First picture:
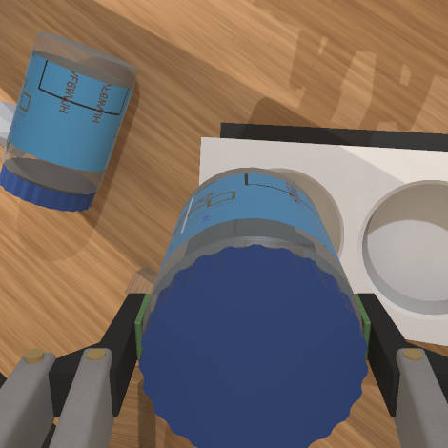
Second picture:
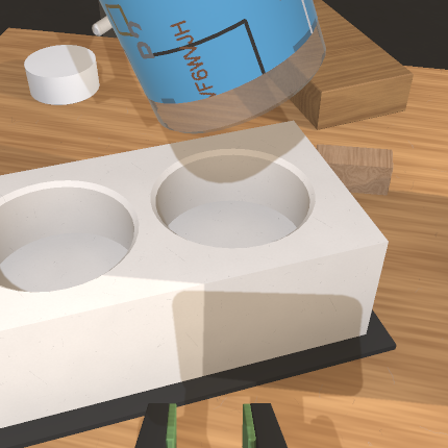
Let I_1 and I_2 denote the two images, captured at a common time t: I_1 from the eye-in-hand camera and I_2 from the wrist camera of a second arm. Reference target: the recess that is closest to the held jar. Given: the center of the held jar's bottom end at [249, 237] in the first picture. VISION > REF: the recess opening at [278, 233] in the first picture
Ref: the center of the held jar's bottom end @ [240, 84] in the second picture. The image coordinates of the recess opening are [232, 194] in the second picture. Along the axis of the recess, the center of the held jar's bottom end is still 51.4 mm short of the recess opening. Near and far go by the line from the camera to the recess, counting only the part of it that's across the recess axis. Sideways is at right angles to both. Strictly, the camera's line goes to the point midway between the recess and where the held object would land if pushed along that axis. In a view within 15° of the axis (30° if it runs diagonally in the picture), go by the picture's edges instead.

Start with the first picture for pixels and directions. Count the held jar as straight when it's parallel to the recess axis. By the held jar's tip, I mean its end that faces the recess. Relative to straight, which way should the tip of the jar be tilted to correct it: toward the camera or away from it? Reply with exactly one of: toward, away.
toward

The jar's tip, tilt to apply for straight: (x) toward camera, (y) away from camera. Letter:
x

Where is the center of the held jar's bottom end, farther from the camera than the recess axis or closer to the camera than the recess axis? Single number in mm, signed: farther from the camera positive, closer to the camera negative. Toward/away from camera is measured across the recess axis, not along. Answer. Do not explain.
-3.4

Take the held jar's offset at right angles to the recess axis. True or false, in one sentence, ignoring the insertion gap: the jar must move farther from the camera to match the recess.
True, it must move farther from the camera.

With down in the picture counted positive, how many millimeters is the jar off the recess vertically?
-5.1 mm

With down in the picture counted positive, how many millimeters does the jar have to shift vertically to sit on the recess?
5.1 mm

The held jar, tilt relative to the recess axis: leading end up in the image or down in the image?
up

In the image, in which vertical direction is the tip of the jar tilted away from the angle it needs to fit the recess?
Up

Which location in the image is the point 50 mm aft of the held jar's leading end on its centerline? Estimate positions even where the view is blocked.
[250, 288]

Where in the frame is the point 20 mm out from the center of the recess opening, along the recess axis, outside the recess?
[268, 239]

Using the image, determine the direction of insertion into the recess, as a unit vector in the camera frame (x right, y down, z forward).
[0.32, -0.12, 0.94]

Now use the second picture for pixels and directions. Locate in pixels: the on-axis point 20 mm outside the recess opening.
[233, 152]

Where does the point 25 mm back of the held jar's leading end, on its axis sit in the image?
[213, 16]

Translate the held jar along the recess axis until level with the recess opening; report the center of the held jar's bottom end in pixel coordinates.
[237, 202]

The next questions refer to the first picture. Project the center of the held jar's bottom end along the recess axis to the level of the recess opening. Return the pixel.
[279, 222]

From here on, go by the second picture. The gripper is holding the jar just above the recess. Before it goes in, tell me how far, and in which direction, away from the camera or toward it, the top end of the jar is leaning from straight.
3 degrees, away from the camera

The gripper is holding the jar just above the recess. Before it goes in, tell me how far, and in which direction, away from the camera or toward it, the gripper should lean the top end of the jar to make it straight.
3 degrees, toward the camera
